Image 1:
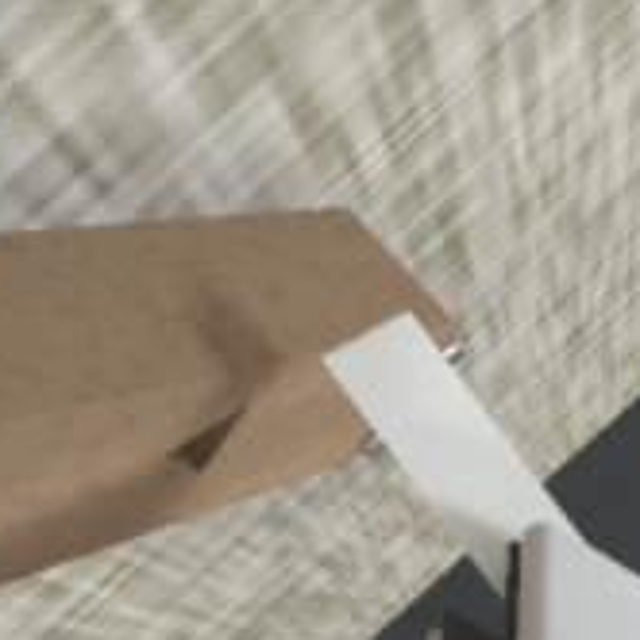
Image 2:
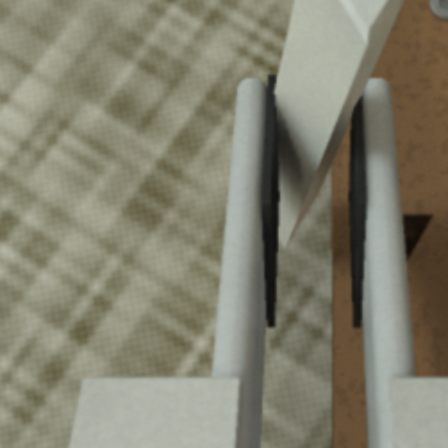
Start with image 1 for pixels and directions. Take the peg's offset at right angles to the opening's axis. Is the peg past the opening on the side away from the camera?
No

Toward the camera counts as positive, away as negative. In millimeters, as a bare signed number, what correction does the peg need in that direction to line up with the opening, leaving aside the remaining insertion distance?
-8.2

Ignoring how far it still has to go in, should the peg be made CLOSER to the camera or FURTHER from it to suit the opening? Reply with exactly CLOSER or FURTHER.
FURTHER

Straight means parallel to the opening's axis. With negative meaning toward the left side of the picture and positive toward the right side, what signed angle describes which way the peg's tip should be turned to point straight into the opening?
-5.7°

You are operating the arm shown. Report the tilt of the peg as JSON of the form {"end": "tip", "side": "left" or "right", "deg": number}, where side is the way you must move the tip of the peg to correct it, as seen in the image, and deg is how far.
{"end": "tip", "side": "left", "deg": 5.7}

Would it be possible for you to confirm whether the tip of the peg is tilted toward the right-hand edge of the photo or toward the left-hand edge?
It is tilted toward the right-hand edge.

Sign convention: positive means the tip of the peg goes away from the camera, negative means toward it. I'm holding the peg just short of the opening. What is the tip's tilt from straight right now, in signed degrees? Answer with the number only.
-3.5

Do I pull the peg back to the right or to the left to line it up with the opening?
left

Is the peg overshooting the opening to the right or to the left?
right

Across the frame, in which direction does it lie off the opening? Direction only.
right
